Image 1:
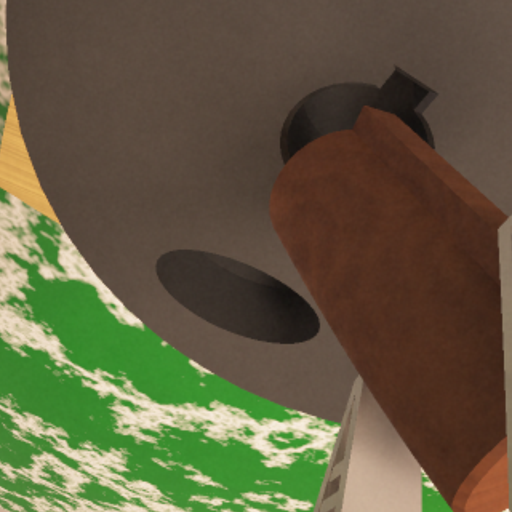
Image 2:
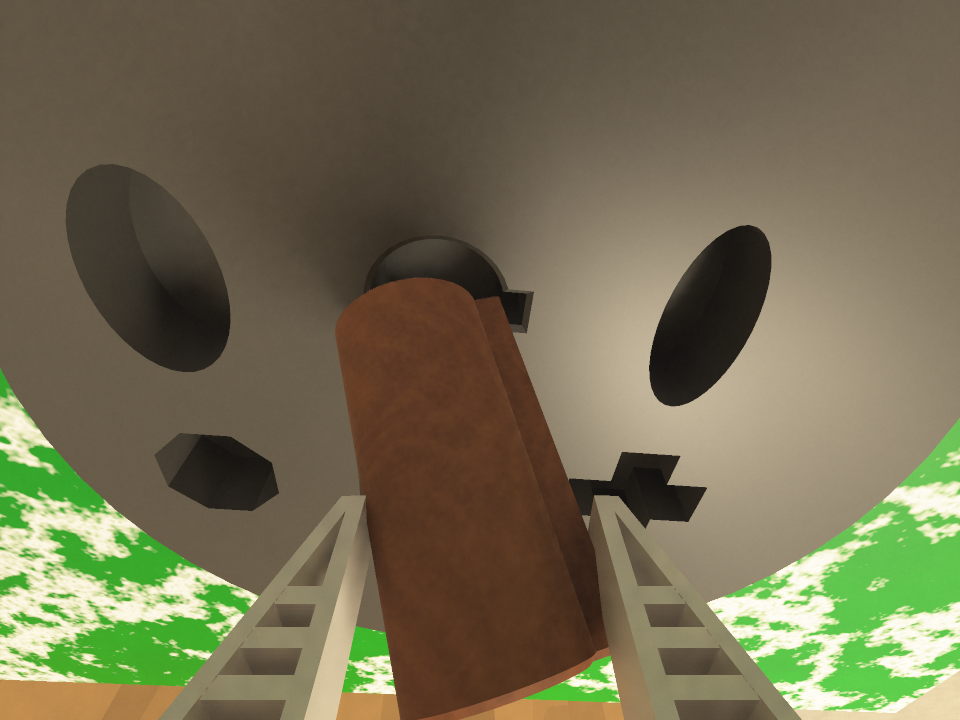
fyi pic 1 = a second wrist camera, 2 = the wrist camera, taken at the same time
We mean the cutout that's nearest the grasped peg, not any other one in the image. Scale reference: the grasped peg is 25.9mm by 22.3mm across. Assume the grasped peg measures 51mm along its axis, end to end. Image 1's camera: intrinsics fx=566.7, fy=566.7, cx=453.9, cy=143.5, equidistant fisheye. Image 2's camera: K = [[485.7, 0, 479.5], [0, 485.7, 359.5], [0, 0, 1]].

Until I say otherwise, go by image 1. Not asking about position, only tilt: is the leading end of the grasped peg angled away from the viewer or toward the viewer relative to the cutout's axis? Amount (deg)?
8° away
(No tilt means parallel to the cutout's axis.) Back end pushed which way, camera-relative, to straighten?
Away from the camera.
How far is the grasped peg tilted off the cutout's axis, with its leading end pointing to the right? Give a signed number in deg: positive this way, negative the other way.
-29
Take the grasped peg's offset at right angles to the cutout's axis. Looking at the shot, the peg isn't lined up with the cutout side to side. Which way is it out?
Left
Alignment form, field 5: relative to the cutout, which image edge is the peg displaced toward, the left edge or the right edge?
Left edge
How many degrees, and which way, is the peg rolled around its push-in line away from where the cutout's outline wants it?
5° counterclockwise.
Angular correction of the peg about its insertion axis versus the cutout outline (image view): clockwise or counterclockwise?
clockwise
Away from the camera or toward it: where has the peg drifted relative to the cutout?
Away from it
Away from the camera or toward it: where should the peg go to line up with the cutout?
Toward it
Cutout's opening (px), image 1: [356, 151]
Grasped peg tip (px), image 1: [336, 192]
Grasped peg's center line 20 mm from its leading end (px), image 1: [399, 273]
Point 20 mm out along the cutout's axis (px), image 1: [345, 239]
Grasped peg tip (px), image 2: [406, 321]
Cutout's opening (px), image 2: [436, 305]
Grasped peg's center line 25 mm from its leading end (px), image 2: [445, 470]
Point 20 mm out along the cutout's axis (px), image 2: [425, 378]
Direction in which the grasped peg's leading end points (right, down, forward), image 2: [-0.28, -0.84, 0.47]
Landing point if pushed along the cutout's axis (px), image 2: [411, 301]
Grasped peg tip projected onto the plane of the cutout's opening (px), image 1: [340, 167]
